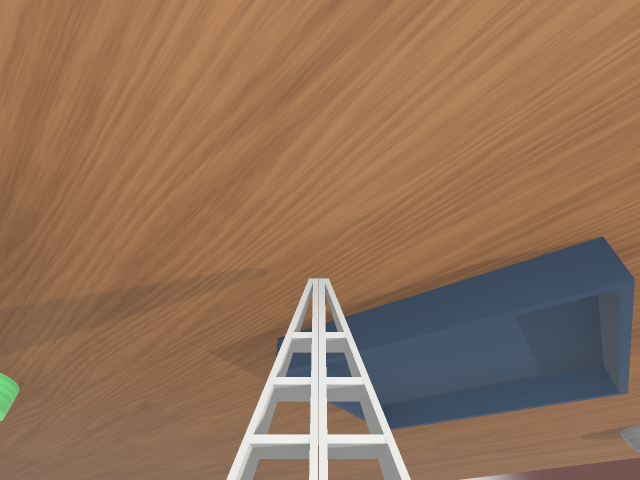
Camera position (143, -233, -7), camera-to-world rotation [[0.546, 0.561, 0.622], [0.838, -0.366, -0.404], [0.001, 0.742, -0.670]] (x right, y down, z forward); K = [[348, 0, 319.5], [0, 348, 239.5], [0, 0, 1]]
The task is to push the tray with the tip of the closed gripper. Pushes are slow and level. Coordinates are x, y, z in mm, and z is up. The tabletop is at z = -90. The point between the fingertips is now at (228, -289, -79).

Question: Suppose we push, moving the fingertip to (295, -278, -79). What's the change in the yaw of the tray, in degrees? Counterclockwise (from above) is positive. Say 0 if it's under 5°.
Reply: 0

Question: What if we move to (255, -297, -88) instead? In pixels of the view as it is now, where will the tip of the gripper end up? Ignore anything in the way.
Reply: (338, 300)

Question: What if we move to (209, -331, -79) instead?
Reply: (195, 292)

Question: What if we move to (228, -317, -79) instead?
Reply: (259, 304)

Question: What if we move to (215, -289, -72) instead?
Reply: (296, 280)

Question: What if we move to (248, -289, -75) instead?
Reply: (347, 314)

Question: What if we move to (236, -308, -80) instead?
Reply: (290, 304)
